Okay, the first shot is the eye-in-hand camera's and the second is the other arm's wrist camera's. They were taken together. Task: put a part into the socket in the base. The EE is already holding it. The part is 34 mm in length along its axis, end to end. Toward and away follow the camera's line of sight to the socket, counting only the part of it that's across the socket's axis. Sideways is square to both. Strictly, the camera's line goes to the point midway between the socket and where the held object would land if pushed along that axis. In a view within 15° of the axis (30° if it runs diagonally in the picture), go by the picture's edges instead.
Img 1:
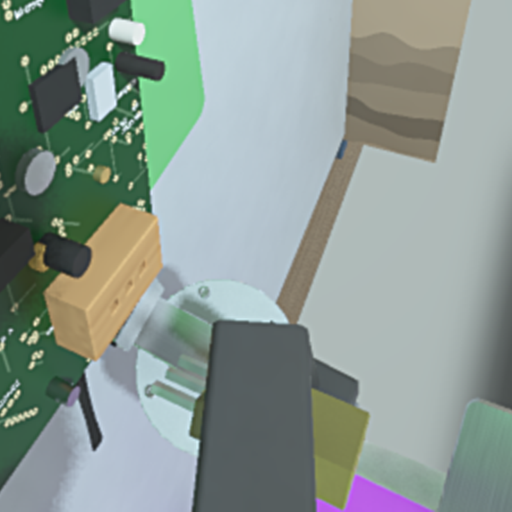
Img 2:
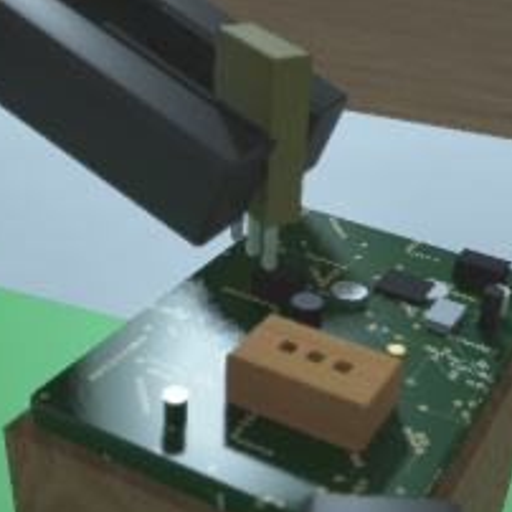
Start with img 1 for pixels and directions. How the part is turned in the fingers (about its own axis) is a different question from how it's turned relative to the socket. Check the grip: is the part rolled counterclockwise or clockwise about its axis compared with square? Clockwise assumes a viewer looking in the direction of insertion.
Clockwise
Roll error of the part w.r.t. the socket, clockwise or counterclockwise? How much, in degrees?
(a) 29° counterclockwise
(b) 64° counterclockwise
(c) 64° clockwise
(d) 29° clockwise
d
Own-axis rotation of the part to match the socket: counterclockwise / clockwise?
Counterclockwise
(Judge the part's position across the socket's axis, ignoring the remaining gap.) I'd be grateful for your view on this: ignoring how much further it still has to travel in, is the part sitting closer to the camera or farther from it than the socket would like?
closer
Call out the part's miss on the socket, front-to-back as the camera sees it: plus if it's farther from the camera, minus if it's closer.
-6.0 mm
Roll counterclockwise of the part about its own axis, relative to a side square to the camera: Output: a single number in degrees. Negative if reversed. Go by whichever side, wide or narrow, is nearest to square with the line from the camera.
33
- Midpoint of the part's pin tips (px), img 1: [167, 372]
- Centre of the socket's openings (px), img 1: [129, 286]
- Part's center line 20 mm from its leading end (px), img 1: [275, 421]
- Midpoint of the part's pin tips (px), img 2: [252, 252]
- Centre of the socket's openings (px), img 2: [315, 356]
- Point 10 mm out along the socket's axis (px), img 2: [320, 305]
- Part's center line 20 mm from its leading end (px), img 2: [258, 133]
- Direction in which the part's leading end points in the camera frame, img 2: [-0.08, 0.83, 0.55]
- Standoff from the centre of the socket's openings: 15.6 mm
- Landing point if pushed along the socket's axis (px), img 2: [248, 333]
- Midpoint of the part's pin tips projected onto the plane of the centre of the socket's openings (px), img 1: [93, 338]
